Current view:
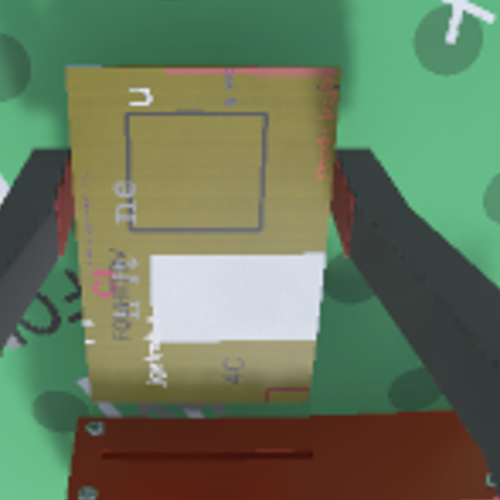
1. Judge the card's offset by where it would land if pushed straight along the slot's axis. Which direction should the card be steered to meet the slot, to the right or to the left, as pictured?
It should be steered to the right.
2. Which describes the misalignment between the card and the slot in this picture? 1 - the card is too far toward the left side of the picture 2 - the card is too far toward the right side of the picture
1
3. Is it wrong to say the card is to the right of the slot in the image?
Yes
